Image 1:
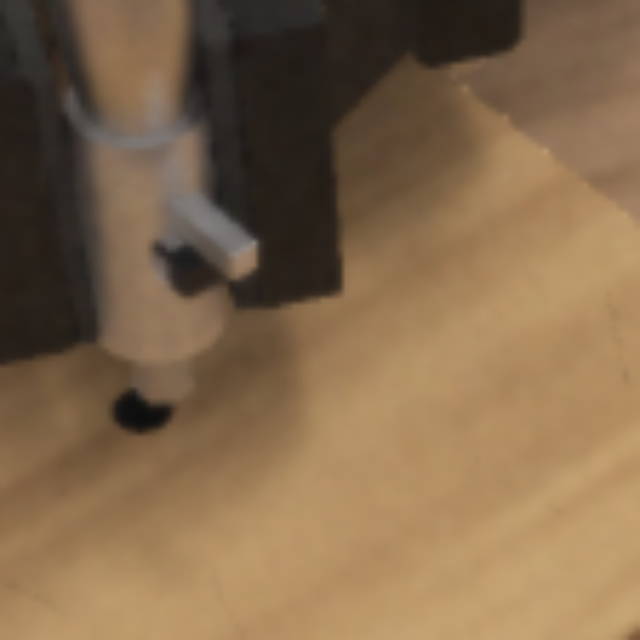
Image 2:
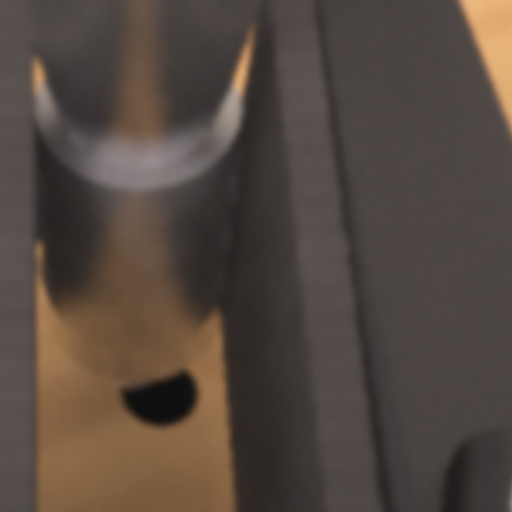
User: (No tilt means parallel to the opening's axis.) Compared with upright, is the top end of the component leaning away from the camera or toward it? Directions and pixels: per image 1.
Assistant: away
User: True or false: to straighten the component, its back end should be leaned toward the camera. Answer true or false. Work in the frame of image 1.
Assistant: true
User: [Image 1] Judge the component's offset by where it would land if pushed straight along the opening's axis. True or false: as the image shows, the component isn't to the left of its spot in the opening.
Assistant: True
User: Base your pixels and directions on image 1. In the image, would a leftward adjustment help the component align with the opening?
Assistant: Yes
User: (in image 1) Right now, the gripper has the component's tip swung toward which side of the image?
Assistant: Left
